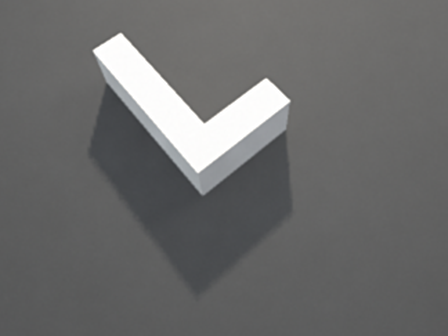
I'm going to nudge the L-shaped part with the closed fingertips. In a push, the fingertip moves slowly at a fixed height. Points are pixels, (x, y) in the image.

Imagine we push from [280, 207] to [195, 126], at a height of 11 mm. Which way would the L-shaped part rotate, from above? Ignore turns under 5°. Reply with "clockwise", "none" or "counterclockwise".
none
